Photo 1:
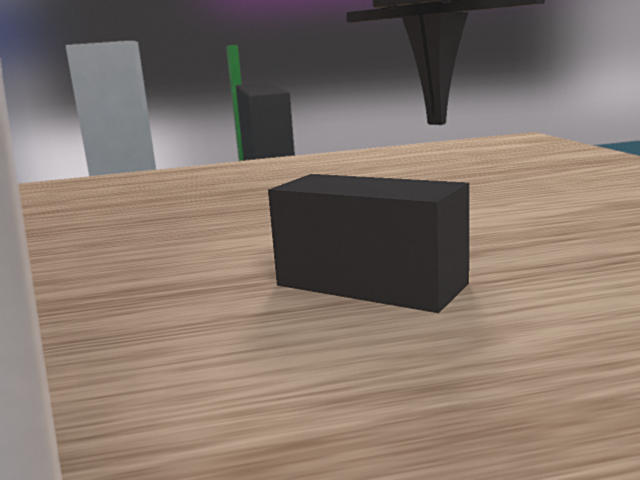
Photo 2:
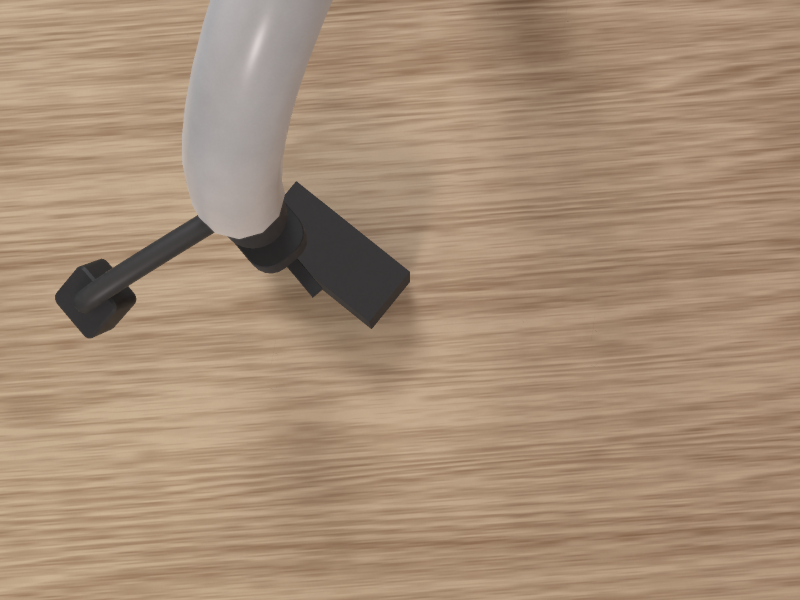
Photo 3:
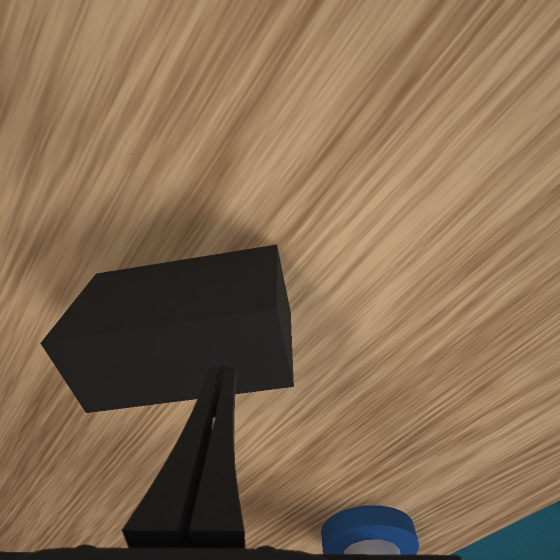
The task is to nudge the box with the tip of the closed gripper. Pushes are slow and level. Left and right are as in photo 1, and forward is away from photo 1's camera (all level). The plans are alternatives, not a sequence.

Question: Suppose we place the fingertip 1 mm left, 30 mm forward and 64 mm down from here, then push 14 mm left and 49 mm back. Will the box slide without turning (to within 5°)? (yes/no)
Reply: no

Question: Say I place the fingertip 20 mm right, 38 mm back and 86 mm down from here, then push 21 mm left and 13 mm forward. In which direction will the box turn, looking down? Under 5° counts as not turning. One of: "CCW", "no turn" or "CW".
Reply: no turn

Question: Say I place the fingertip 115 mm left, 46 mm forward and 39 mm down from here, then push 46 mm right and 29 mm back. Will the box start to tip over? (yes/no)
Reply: no
